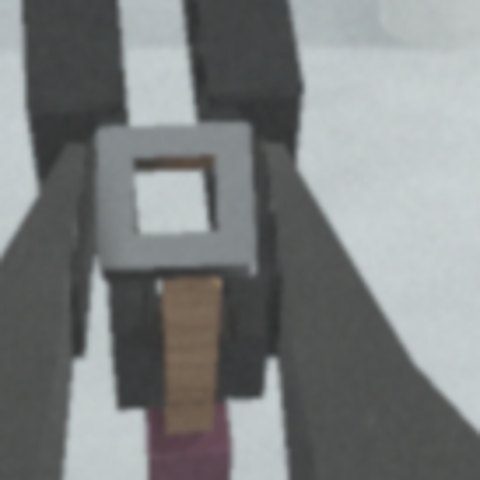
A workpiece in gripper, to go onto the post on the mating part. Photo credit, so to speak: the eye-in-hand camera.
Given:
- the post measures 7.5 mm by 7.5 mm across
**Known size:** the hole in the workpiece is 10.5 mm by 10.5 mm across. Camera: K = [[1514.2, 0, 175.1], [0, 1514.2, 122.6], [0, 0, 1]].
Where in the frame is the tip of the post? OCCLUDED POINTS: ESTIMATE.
[190, 261]
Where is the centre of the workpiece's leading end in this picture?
[176, 208]
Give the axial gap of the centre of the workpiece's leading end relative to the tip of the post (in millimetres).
13
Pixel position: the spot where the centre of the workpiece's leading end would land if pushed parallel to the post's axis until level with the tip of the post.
[176, 254]
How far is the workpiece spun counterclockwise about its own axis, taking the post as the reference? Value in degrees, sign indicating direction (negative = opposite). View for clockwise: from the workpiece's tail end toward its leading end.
-4
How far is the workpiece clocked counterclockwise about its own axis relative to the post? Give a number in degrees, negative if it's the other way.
-4
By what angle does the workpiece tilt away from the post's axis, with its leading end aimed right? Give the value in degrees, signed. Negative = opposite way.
+3
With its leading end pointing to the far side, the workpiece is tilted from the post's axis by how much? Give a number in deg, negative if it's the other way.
+3
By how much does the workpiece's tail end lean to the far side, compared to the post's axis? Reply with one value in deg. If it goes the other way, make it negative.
-3
